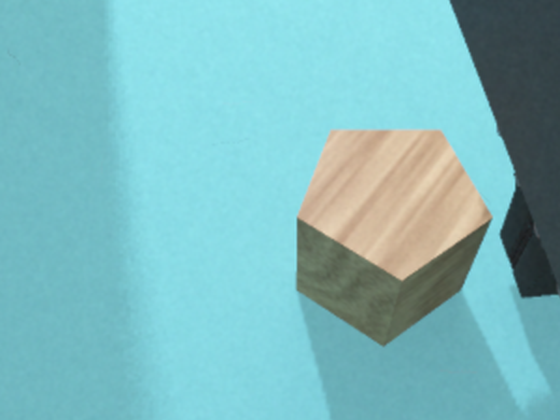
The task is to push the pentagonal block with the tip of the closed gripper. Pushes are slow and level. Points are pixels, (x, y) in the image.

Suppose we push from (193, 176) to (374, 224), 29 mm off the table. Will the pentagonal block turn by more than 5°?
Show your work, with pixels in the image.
In the image, it goes mostly right.
The center of mass is at (384, 232). Projected to the push's height, it's at (389, 206).
The push's line passes below the center of mass.
Pushing right, below the center of mass, turns it counterclockwise.
Answer: Yes.
